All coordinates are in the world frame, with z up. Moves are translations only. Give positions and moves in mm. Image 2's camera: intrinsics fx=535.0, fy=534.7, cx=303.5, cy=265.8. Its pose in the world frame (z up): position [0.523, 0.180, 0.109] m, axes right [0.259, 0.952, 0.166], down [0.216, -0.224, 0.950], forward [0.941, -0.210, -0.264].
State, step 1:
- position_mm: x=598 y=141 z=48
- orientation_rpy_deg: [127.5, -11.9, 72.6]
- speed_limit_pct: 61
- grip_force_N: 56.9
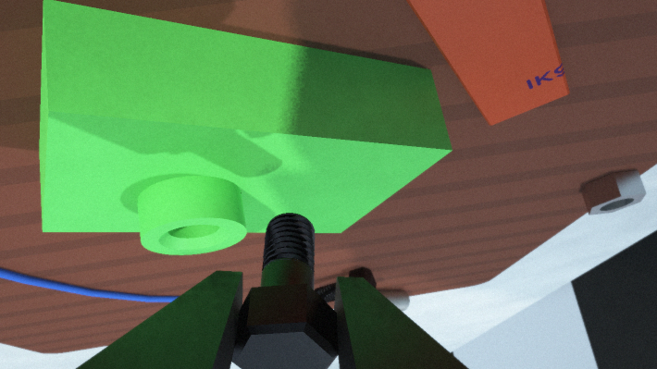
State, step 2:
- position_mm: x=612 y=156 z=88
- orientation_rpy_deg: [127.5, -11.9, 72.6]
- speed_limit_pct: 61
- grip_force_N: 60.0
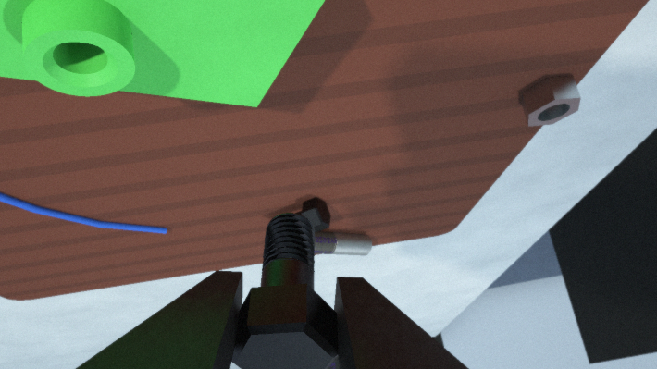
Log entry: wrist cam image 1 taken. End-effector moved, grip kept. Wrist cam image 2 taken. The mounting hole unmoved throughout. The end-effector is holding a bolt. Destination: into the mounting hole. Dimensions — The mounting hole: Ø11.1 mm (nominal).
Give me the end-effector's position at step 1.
x=598 y=141 z=48

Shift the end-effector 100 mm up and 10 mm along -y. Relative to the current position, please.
x=0 y=-10 z=100

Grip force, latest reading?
60.0 N
